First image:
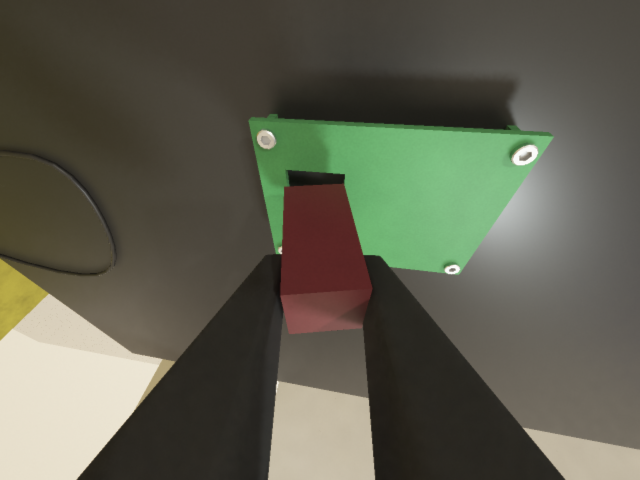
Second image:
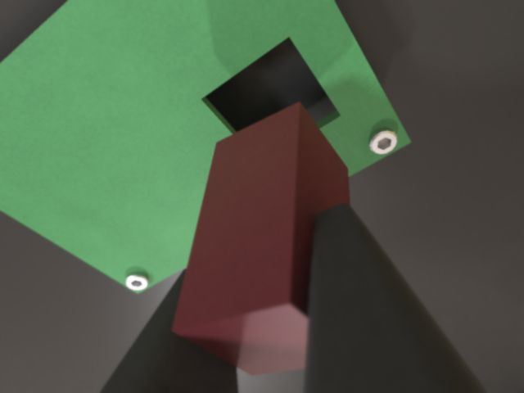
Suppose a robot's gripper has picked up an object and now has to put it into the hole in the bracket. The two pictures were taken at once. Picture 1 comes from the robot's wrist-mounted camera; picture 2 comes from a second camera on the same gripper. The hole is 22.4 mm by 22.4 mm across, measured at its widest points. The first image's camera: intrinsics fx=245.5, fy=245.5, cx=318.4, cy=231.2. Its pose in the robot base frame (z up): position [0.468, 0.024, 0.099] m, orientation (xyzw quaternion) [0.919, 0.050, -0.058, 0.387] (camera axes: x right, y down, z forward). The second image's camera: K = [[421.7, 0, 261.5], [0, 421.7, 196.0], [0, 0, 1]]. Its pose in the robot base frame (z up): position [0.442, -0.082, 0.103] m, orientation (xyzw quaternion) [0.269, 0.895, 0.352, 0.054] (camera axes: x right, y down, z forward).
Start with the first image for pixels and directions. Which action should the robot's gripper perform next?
Swing the object's back end 13 degrees left and 3 degrees away from the camera, pivoting on its tip. Move the object 4.2 mm away from the camera. Then guide it straight in.
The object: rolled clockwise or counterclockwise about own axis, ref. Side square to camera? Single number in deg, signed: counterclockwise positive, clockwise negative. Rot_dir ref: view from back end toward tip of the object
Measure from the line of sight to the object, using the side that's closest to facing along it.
-4
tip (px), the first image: (314, 208)
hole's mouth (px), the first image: (315, 196)
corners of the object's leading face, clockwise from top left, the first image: (284, 186), (344, 183), (340, 226), (289, 229)
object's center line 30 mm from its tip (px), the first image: (322, 279)
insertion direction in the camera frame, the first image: [0.15, -0.70, 0.69]
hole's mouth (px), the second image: (273, 107)
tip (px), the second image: (283, 155)
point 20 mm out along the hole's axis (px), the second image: (285, 161)
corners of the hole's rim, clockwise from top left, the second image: (200, 99), (289, 36), (341, 115), (260, 164)
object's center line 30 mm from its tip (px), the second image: (272, 285)
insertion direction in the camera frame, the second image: [-0.09, -0.66, 0.75]
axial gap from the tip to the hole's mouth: 12.1 mm
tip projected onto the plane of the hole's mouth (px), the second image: (276, 124)
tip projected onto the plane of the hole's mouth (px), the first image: (319, 188)
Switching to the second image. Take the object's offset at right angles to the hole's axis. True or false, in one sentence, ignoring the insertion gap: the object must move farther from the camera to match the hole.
False, it must not move farther from the camera.
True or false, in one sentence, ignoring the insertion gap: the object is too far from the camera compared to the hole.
True, it is too far from the camera.
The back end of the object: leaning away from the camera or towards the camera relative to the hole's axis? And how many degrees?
away, 6 degrees
